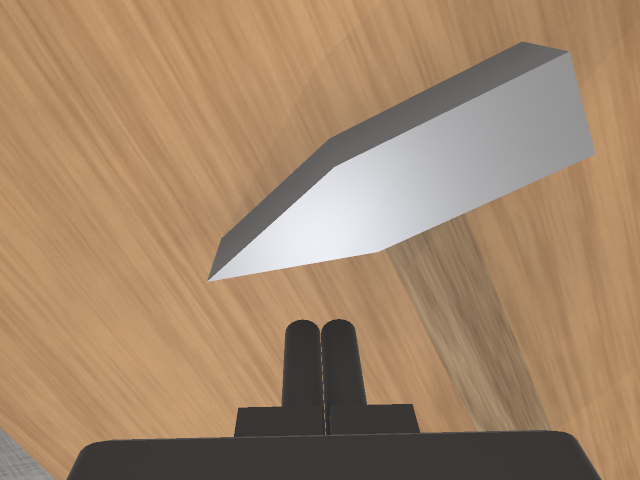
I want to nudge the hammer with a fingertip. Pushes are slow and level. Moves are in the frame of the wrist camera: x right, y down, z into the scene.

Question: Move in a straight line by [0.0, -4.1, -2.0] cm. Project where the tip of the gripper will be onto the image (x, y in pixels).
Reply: [321, 217]

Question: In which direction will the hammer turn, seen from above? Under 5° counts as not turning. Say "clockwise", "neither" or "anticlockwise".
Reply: clockwise

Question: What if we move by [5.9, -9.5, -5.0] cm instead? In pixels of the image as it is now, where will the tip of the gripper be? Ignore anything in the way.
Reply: [547, 3]

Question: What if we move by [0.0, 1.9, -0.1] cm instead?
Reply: [320, 387]

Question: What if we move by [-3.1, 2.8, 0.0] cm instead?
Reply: [233, 412]

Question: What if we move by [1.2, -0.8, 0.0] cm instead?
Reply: [353, 313]

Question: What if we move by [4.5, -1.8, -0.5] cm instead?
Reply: [450, 287]
